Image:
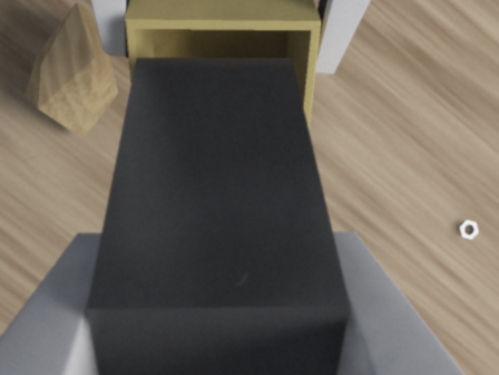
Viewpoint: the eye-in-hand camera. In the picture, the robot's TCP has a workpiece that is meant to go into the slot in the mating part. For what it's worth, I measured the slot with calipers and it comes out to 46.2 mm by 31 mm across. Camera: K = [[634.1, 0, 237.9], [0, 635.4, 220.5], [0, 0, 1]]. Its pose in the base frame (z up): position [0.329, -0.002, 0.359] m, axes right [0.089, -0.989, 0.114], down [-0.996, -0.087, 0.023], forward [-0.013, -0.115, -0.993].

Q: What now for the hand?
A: It's lined up and straight, so push it straight in.
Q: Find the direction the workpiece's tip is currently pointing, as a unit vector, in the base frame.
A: [0.62, 0.00, -0.79]
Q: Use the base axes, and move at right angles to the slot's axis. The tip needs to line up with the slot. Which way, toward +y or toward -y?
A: -y
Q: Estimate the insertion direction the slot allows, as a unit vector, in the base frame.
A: [0.62, 0.00, -0.78]
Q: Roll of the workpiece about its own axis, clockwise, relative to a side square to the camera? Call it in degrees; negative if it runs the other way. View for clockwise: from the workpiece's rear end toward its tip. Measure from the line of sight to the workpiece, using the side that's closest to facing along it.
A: 1
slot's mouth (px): [222, 83]
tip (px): [214, 100]
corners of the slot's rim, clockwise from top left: [134, 28], [311, 30], [301, 132], [142, 131]
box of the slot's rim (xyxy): [134, 28, 311, 132]
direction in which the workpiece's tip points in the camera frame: [-0.04, -0.63, 0.77]
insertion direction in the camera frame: [-0.03, -0.64, 0.77]
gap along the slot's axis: 10.1 mm
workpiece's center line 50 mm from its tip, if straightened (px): [215, 221]
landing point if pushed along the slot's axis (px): [214, 82]
